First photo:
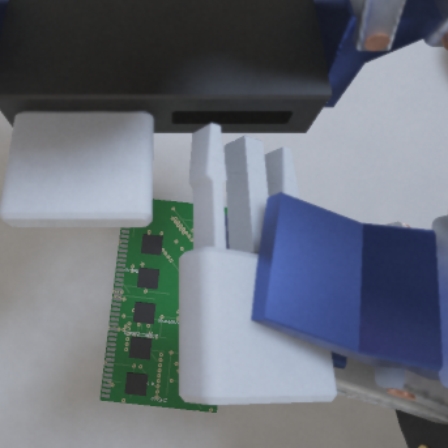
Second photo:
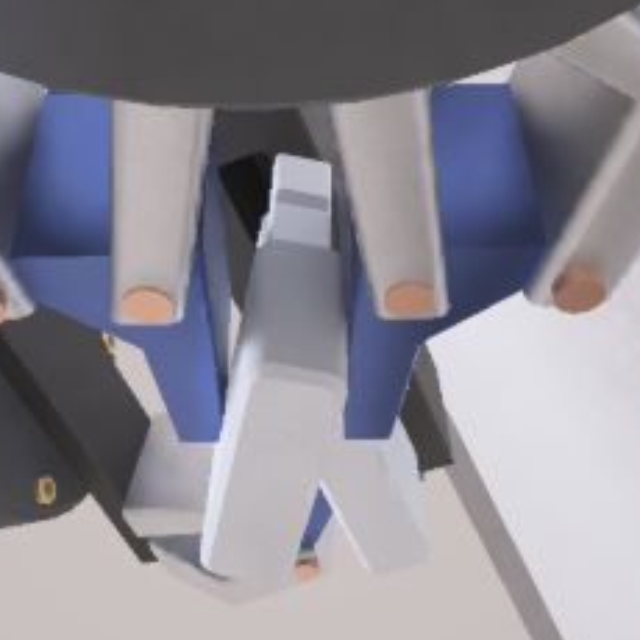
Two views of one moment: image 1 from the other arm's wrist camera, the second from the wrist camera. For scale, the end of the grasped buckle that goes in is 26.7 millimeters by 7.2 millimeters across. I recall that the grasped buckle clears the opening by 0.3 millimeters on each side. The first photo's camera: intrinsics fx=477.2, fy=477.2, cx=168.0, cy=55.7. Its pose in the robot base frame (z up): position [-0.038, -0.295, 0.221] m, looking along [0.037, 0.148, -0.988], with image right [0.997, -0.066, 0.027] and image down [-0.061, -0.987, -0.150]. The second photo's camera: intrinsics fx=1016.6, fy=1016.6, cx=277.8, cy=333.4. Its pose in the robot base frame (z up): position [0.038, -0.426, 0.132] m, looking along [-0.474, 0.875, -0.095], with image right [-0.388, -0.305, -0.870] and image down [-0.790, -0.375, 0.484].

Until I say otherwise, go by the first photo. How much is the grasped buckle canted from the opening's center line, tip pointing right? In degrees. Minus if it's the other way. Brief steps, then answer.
Tip at (243, 141)
30 mm back along its center line: (253, 286)
If it were straight, that would be at (255, 287)
The difference has a component of 1.5 px left
At about 5.19 px/mm, that's 1.5 / 5.19 = 0.3 mm
Its tail end leans asin(0.3 / 30) = 1° that way, so its tip points right
So: 1

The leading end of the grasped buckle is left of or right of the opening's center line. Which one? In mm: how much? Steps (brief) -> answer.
Tip at (243, 141), opening at (231, 117)
Gap along the axis ≈ 4.9 mm
Pushed straight in, it lands at (241, 121)
Its miss has a component of 10.0 px right
Scale that way ≈ 4.37 px/mm
Offset = 10.0 / 4.37 = 2.3 mm
So: right, 2.3 mm

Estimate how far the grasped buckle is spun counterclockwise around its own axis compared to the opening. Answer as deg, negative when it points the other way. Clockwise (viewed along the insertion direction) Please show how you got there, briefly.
Across its tip, its midline runs from (201, 128) to (280, 153)
Matched to the opening, that would run from (190, 141) to (295, 142)
So it's rolled about 34° clockwise
So: -34

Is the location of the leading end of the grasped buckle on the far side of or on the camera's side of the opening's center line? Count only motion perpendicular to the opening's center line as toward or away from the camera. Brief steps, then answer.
The first photo: tip at (243, 141), opening at (231, 117)
The second photo: tip at (286, 234), opening at (278, 238)
Let g be the gap along the axis, d the offset away from the first photo's camera, and s the offset to the right in the first photo
s ≈ 2.3 mm
In the first photo it looks 5.6 mm out along the axis: 0.92 g + 0.39 d = 5.6
In the second photo it looks 1.0 mm across the axis (right is positive): 0.84 d - 0.54 s = 1.0
Solving: g = 5.0 mm, d = 2.7 mm
So: far side

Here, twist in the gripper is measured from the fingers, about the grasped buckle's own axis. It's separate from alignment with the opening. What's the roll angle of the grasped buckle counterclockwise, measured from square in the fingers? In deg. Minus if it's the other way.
-13

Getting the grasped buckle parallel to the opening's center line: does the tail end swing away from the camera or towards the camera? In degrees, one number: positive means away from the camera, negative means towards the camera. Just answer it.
2

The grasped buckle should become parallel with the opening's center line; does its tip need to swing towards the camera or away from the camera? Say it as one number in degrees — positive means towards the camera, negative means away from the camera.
2
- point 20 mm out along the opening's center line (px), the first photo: (237, 207)
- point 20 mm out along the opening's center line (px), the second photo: (276, 317)
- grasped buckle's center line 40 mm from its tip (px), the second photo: (271, 434)
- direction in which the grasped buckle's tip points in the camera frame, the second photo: [0.05, -0.61, 0.79]
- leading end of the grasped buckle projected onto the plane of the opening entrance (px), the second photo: (286, 217)

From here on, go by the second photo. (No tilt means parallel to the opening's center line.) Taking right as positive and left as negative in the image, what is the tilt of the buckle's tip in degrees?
2°

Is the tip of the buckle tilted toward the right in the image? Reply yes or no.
yes
